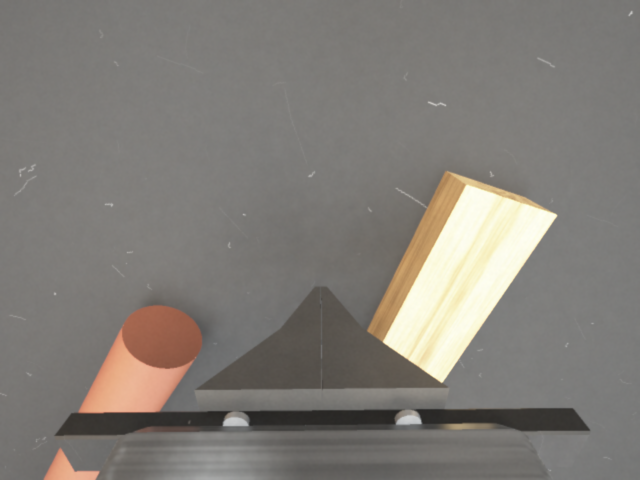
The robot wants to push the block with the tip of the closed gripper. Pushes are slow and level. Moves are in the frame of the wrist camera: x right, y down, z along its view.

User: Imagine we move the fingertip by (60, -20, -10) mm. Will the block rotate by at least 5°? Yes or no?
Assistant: Yes
